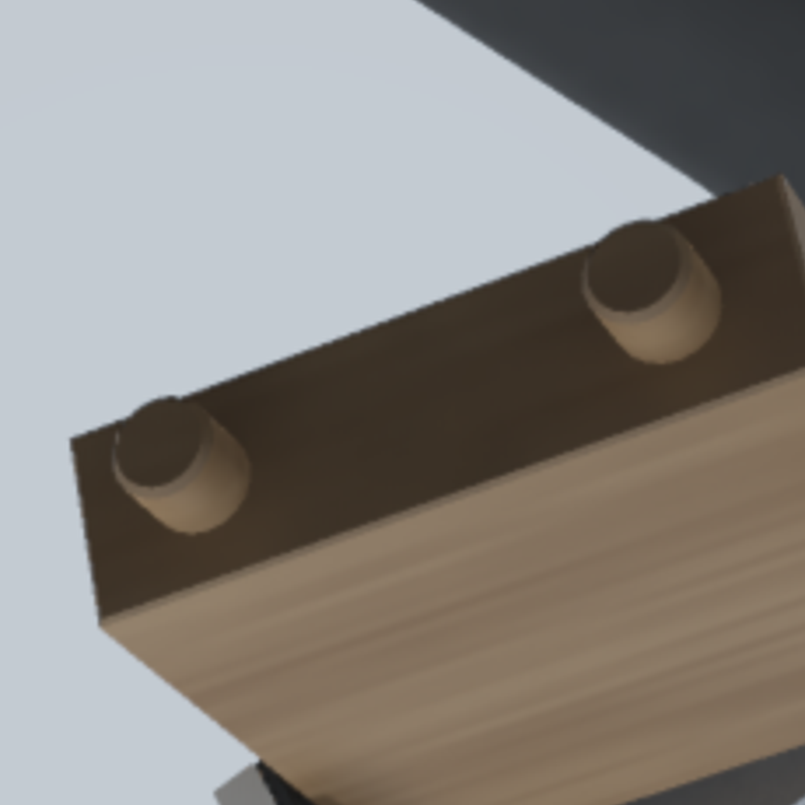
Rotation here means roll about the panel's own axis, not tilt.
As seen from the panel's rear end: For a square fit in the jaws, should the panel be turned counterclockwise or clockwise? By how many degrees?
clockwise, 17 deg
